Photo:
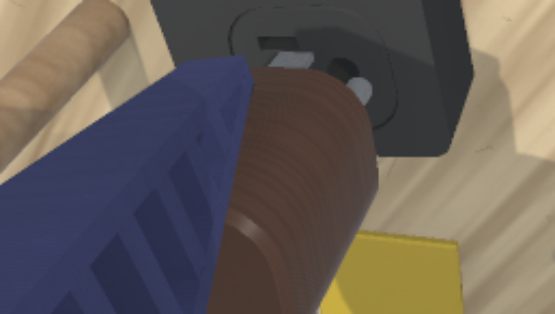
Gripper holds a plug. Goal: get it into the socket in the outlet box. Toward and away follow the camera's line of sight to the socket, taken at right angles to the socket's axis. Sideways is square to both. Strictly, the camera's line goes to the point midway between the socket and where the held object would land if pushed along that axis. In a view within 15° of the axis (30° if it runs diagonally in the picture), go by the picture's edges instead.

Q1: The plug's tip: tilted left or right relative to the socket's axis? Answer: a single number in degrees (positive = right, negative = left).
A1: +4
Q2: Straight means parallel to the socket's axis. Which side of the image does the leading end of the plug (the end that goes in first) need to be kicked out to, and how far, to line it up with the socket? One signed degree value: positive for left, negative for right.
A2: 4°
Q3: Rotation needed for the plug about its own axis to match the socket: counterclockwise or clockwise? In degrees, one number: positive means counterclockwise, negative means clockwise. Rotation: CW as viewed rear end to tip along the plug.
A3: +2
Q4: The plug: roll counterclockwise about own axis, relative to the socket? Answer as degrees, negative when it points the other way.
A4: -2
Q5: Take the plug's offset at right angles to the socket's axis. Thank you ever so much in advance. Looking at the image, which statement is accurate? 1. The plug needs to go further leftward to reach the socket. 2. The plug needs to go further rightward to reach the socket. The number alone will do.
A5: 1
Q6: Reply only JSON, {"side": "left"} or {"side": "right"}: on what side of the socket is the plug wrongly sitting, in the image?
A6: {"side": "right"}
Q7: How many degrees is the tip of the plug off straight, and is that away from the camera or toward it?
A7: 5°, away from the camera
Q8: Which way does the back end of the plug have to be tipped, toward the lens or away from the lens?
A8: Away from the lens
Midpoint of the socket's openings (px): (312, 71)
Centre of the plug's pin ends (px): (330, 86)
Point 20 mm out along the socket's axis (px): (270, 143)
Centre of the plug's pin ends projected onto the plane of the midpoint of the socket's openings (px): (331, 83)
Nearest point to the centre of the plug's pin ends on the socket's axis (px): (311, 74)
